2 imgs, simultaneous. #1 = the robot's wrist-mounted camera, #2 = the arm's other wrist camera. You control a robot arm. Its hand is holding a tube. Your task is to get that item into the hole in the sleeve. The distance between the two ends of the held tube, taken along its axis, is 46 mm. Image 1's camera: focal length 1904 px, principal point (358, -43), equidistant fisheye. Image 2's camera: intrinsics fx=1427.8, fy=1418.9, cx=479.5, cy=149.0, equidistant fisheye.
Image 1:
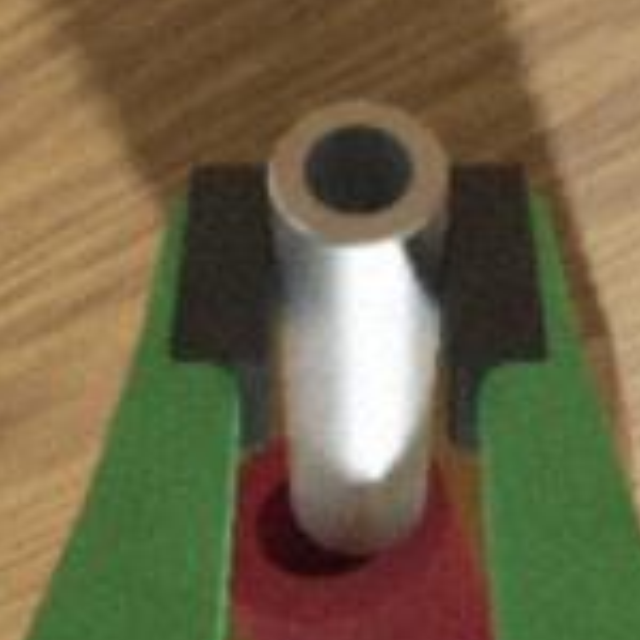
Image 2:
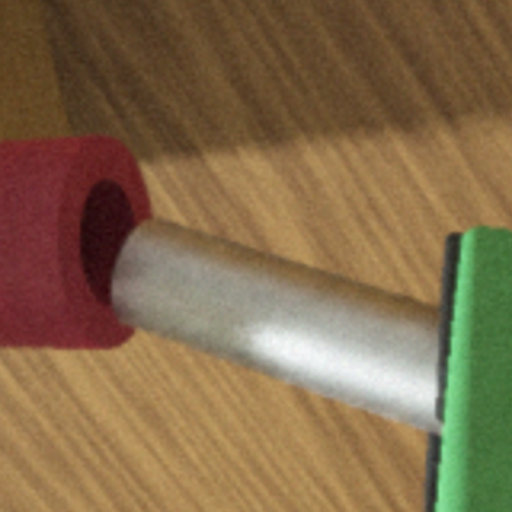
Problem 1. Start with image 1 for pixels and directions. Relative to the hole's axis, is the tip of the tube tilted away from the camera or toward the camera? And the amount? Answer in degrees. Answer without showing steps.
Away, 16°

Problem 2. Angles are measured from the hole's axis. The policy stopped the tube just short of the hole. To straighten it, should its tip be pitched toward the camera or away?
Its tip should be pitched toward the camera.
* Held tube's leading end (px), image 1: (358, 492)
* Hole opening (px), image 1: (327, 518)
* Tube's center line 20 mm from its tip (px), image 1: (358, 374)
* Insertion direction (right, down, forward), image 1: [0.23, 0.78, 0.58]
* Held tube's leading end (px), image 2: (143, 271)
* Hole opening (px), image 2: (109, 242)
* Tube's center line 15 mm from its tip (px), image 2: (282, 318)
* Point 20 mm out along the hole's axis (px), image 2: (311, 236)
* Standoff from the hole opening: 2.8 mm
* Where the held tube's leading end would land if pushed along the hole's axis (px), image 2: (117, 271)
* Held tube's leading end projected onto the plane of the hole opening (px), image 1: (366, 512)

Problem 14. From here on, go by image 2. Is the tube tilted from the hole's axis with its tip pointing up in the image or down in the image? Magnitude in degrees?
Up, 17°
